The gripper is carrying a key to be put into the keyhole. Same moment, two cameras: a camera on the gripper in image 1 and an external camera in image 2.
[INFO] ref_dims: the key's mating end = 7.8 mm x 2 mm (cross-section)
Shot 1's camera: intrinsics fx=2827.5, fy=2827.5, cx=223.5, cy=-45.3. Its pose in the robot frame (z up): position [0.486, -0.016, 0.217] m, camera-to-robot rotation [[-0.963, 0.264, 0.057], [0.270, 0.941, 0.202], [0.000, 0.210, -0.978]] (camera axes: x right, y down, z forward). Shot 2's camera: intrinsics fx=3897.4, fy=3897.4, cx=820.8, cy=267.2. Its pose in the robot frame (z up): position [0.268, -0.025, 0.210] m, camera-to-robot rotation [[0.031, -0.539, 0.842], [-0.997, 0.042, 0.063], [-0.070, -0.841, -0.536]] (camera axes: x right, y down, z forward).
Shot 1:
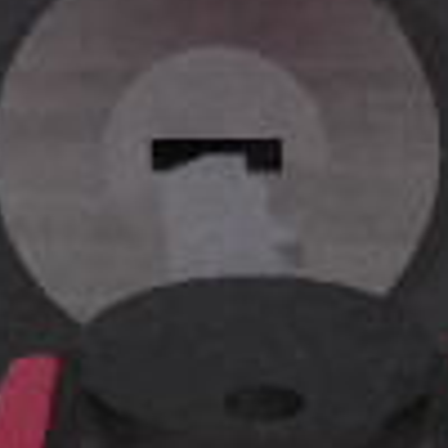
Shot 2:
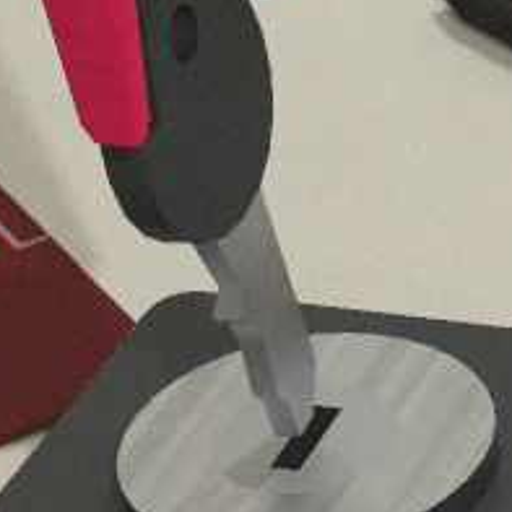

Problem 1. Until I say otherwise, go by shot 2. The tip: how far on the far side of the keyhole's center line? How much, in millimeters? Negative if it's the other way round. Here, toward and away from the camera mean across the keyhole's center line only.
-0.2

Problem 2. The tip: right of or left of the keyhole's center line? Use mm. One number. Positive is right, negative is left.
-0.8

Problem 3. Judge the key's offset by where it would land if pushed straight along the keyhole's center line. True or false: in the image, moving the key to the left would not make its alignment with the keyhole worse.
False

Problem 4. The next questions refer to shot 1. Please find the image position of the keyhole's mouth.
(215, 155)

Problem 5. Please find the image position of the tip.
(224, 170)

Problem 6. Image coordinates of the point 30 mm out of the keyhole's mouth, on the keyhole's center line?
(214, 319)

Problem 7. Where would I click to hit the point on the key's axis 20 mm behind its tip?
(246, 311)

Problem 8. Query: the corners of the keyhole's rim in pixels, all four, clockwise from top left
(150, 137), (281, 137), (281, 173), (150, 173)

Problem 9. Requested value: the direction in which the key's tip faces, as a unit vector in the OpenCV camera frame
[-0.06, -0.31, 0.95]

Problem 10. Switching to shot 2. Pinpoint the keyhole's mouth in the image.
(306, 438)

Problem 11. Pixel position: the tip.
(293, 426)

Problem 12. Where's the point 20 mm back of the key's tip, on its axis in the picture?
(218, 199)

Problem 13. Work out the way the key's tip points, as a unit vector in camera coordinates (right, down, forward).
[0.19, 0.81, 0.55]

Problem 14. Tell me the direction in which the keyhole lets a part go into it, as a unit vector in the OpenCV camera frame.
[0.07, 0.84, 0.54]

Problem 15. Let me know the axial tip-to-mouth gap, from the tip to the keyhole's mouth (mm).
1.3

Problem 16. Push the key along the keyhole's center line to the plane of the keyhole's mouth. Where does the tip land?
(296, 441)

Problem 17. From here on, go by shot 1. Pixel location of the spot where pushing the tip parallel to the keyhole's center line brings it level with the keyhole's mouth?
(224, 164)

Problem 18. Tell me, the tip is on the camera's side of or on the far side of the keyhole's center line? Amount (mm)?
0.6 mm to the far side

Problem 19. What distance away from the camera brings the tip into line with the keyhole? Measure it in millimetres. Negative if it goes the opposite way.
-0.6
